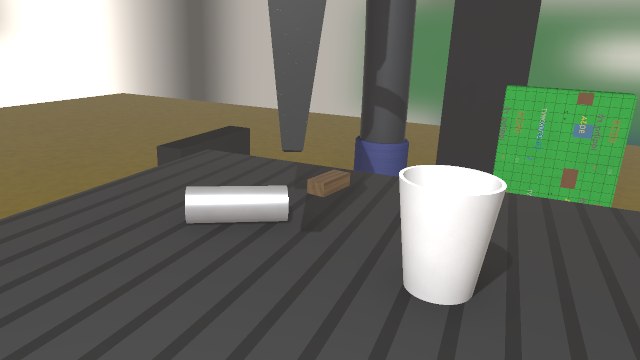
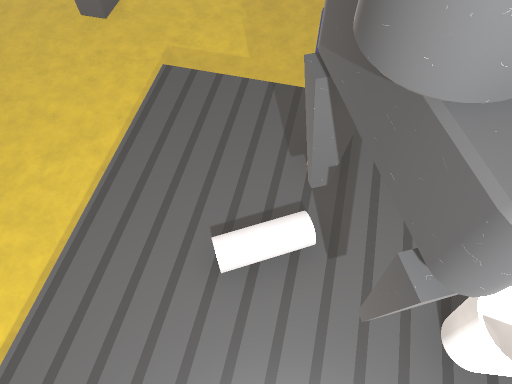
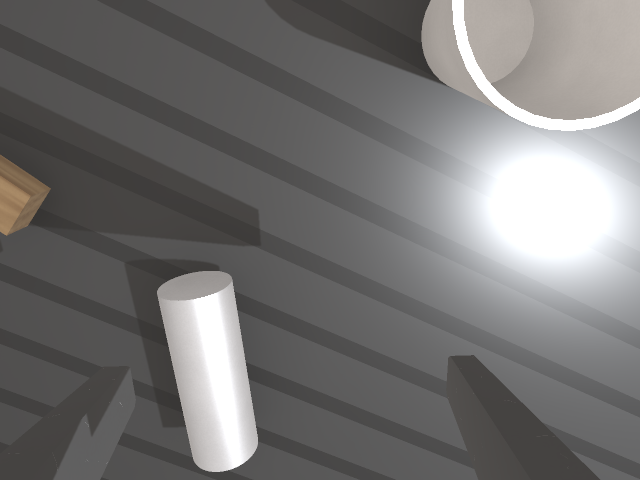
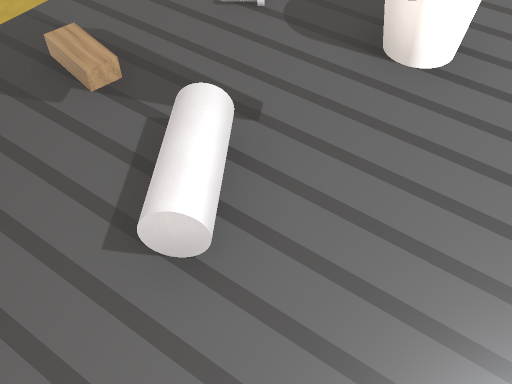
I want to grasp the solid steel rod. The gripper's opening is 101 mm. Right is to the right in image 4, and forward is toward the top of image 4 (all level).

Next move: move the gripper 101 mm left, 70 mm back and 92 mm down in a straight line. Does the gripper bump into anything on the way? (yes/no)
yes
